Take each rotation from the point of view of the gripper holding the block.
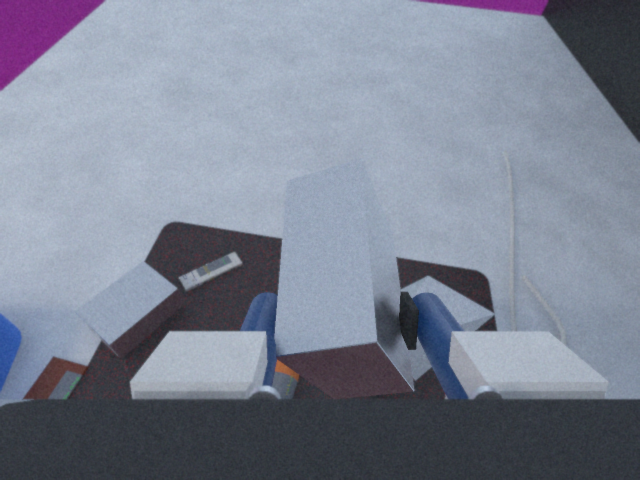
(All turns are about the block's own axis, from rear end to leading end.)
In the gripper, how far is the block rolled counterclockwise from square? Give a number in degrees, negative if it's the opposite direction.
22
